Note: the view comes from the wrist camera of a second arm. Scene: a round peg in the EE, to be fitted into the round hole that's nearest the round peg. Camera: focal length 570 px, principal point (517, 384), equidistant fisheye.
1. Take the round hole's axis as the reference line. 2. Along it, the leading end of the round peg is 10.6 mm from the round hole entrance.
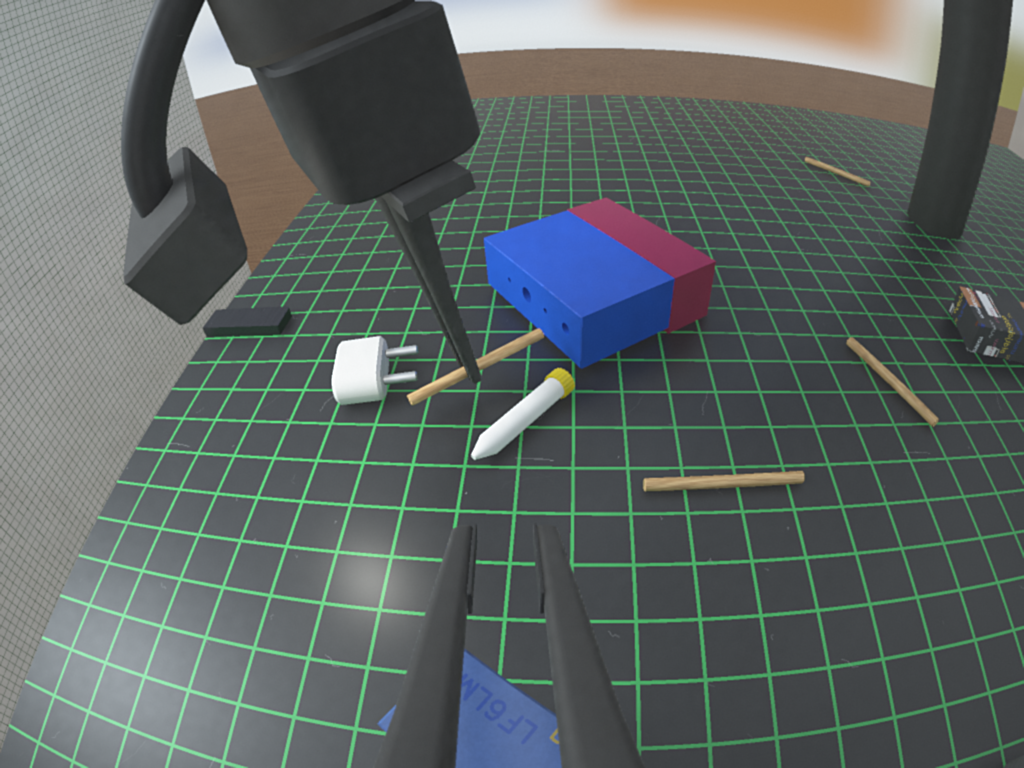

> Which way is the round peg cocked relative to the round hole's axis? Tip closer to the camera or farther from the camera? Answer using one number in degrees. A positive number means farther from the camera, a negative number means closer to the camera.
-7.2
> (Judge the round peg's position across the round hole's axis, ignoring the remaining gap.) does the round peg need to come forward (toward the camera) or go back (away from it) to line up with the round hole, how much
forward, 3 mm
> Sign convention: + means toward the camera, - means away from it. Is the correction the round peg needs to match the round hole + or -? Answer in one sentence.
The correction is +.
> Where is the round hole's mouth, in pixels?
(565, 328)
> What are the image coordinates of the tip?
(541, 332)
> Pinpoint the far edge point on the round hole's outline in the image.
(562, 329)
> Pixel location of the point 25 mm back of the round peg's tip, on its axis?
(493, 357)
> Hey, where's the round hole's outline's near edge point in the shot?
(568, 327)
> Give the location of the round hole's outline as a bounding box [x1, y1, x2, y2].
[561, 322, 569, 334]
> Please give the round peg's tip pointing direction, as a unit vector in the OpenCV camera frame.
[0.86, -0.46, 0.21]
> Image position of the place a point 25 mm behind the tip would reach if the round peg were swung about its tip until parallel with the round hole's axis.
(493, 353)
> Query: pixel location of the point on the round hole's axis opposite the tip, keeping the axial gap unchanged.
(545, 336)
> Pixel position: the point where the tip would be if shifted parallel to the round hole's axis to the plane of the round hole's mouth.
(561, 324)
